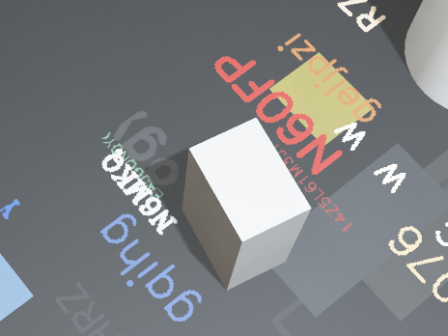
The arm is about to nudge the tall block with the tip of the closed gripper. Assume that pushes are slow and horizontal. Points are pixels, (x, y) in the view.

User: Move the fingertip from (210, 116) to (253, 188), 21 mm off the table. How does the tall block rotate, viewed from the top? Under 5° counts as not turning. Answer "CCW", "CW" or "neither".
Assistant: CW
